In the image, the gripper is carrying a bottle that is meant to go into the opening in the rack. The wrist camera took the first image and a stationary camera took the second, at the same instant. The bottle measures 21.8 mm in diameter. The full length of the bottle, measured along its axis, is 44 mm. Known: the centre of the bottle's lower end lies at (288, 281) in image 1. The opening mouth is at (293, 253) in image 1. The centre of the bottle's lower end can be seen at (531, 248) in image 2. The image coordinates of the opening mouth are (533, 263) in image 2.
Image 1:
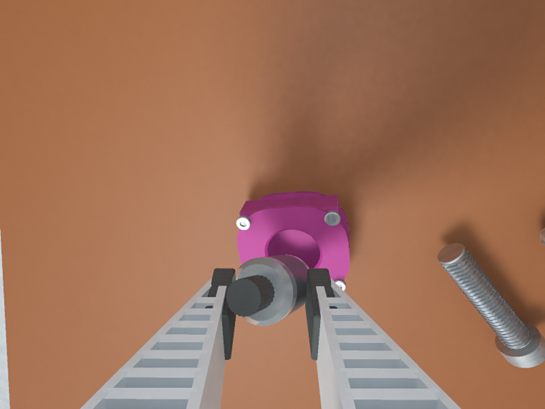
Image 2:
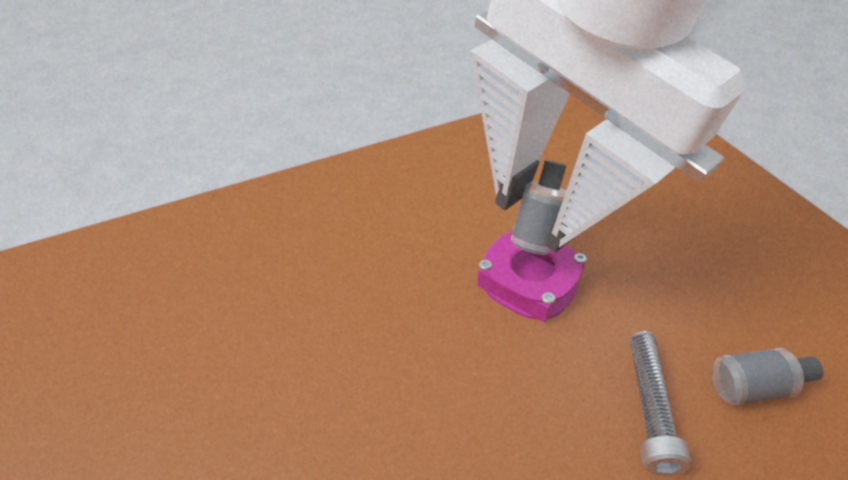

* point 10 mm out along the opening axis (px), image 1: (290, 267)
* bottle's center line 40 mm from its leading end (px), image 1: (248, 295)
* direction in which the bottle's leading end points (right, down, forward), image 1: [0.34, 0.10, 0.94]
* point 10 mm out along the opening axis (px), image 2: (535, 250)
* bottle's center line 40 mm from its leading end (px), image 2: (553, 170)
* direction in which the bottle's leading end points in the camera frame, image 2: [-0.23, 0.94, 0.26]
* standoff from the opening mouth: 14.1 mm
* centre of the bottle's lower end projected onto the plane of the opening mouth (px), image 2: (528, 267)
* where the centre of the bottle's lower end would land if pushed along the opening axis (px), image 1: (292, 261)
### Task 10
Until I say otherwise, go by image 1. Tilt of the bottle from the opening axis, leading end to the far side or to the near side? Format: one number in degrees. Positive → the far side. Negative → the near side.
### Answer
29
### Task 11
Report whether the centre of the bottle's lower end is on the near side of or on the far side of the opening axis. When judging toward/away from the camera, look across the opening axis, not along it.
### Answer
far side
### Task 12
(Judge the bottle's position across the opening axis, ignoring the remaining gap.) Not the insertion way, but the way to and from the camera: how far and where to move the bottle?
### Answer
4.0 mm closer to the camera
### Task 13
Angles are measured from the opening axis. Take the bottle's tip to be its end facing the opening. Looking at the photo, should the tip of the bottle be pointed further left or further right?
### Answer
It should be pointed further left.
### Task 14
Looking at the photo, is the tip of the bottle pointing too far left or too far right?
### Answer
It's pointing too far right.
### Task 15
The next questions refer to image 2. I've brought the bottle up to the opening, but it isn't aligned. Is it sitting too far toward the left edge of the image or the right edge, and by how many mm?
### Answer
The left edge, 2.3 mm
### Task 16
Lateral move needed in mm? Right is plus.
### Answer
2.3 mm
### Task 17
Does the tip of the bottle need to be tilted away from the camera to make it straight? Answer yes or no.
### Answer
yes
